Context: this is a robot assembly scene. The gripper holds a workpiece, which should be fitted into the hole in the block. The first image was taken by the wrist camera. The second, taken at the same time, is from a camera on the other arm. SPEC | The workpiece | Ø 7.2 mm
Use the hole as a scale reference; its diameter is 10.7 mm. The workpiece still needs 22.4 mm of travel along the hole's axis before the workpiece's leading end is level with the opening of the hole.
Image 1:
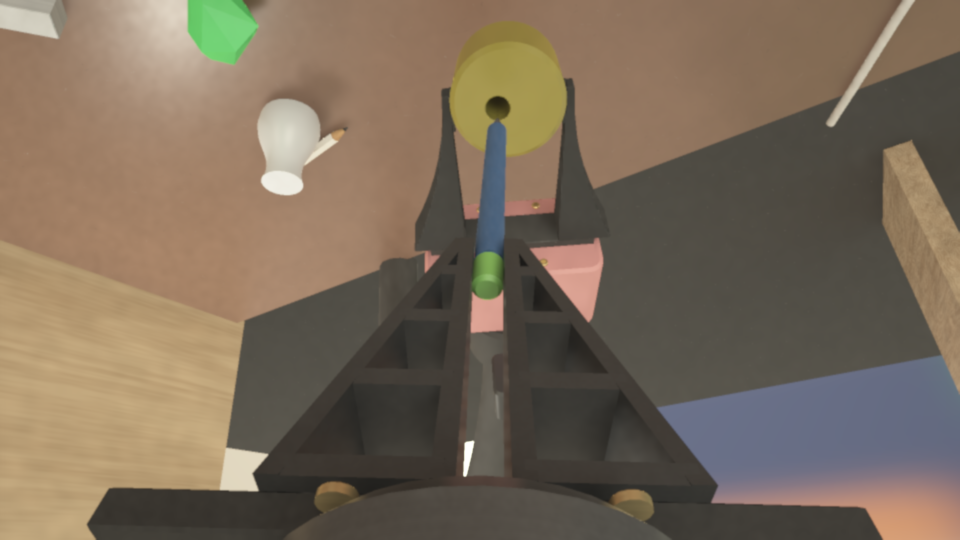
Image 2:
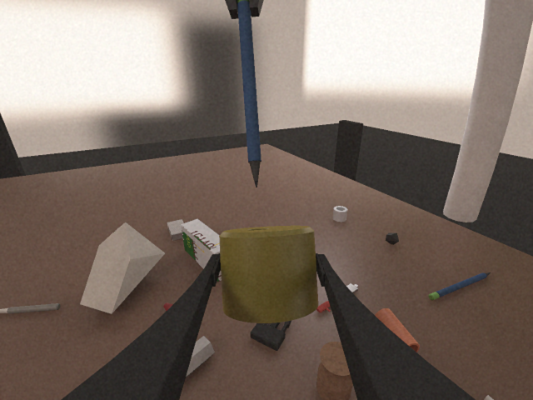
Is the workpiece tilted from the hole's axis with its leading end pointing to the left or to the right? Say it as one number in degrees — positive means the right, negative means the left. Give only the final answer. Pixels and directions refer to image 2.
1
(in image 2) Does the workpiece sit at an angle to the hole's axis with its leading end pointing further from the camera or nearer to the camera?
Nearer
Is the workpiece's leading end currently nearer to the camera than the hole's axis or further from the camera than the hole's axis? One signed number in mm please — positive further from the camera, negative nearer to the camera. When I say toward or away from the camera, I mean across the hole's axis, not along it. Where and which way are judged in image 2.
3.9
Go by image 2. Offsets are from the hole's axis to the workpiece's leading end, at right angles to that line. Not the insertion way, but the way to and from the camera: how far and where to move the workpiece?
3.9 mm closer to the camera
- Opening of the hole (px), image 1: (497, 108)
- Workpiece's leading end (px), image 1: (497, 118)
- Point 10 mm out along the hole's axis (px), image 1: (497, 117)
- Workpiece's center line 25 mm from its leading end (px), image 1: (496, 142)
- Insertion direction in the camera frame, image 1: [0.03, -0.58, 0.82]
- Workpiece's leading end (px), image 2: (256, 187)
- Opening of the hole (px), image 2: (258, 229)
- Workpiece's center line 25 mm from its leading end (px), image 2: (253, 142)
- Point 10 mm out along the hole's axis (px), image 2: (257, 210)
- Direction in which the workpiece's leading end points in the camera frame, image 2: [0.07, 1.00, -0.05]
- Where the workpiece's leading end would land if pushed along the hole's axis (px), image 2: (258, 228)
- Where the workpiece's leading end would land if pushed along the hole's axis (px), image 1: (497, 99)
